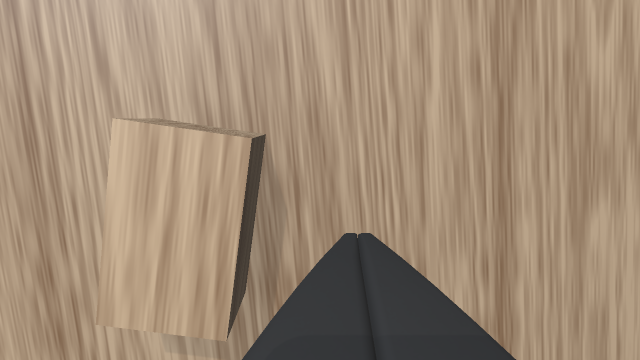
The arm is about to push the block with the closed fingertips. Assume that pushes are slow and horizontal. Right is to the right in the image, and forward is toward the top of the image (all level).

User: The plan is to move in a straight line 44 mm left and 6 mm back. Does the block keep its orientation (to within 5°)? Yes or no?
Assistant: No

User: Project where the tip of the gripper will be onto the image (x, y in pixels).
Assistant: [155, 273]
